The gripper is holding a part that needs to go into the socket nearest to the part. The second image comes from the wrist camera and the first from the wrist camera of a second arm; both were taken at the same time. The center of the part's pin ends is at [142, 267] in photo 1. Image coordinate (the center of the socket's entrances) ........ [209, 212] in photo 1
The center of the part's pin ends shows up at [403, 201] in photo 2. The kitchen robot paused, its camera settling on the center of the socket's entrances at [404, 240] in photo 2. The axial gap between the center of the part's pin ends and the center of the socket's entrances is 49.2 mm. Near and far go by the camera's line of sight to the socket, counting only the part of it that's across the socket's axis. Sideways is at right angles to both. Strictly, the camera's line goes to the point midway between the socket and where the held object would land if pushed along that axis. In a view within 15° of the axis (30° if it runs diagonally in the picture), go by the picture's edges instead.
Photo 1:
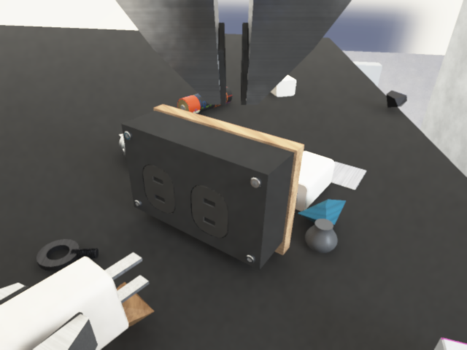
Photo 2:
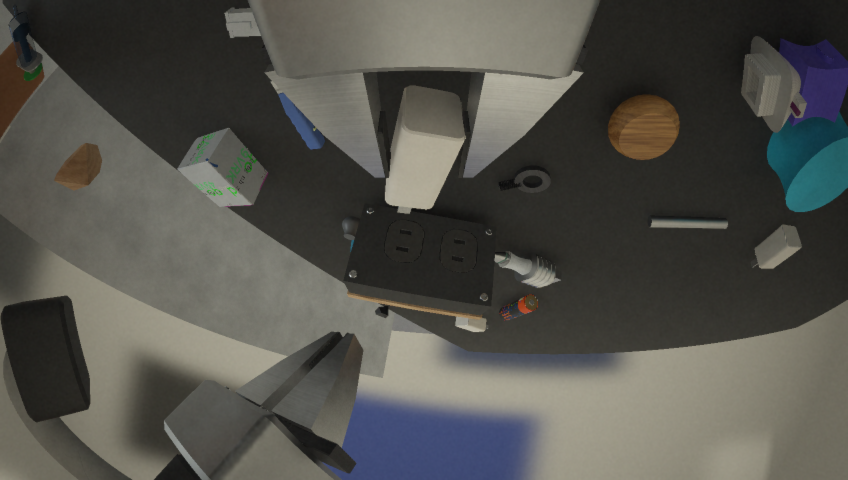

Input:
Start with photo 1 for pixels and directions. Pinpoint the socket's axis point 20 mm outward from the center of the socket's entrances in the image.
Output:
[184, 232]

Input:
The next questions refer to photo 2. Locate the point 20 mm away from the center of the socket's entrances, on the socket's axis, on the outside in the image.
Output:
[405, 226]

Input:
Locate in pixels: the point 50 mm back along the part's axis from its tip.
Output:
[425, 134]

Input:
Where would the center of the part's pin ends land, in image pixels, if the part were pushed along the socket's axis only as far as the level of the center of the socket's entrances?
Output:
[401, 242]

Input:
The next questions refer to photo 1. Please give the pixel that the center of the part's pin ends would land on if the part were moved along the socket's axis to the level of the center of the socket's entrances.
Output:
[211, 210]

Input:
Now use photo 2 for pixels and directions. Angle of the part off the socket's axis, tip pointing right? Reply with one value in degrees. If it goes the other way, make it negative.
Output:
-8

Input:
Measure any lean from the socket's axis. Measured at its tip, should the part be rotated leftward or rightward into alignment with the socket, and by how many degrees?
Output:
Rightward, 8°

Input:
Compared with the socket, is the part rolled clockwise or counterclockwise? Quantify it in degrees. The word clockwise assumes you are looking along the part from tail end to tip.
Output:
Counterclockwise, 9°

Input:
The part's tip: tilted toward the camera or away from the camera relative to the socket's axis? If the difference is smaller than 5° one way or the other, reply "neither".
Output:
neither

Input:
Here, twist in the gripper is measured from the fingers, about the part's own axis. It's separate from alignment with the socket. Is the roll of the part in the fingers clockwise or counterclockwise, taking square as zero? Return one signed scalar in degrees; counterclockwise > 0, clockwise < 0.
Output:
0

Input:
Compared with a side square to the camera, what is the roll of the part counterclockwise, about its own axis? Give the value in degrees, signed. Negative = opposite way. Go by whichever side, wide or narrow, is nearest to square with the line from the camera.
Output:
13
